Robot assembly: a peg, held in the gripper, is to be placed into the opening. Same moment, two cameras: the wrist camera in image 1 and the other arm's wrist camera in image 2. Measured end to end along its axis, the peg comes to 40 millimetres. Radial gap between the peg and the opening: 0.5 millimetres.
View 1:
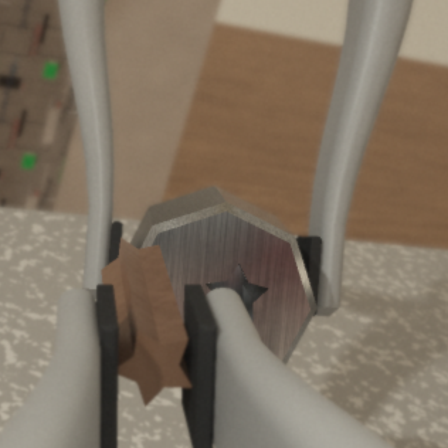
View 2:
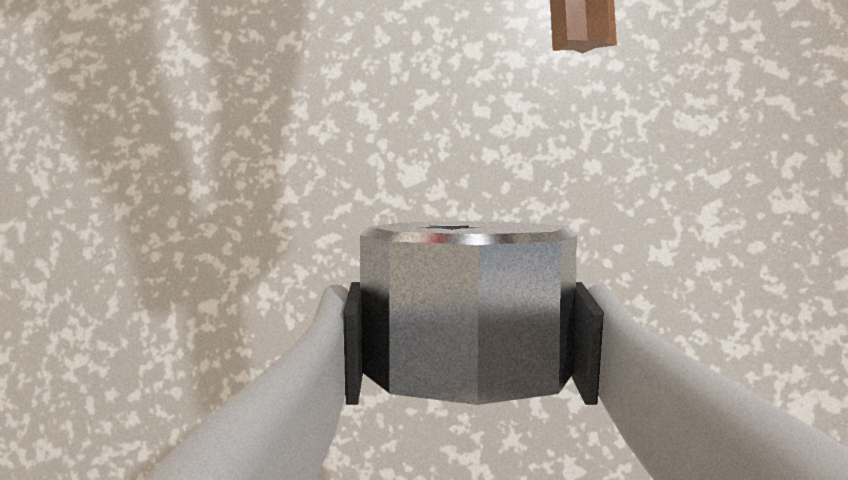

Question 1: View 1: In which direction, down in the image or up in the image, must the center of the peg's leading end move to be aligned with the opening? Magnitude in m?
0.011 m down
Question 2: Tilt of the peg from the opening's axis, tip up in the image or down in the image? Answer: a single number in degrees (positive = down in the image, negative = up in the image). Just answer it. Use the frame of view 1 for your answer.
-5
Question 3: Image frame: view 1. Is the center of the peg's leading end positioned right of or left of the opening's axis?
left
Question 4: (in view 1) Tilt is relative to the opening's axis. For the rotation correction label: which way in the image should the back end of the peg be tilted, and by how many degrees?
Left, 3°
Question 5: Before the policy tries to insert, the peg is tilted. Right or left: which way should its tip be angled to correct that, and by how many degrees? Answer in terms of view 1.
Right, 3 degrees
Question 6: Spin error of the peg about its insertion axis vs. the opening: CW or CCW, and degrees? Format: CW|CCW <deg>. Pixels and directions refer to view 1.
CCW 28
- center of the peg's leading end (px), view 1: (134, 266)
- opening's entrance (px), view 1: (236, 296)
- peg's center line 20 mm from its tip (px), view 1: (143, 310)
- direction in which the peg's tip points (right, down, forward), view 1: [-0.03, -0.24, 0.97]
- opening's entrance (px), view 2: (450, 227)
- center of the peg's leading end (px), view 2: (585, 45)
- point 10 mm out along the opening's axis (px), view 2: (450, 167)
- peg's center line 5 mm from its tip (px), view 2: (583, 12)
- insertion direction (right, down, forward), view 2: [0.00, 1.00, 0.07]
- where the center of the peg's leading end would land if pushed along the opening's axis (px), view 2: (582, 231)
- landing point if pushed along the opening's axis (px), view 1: (131, 233)
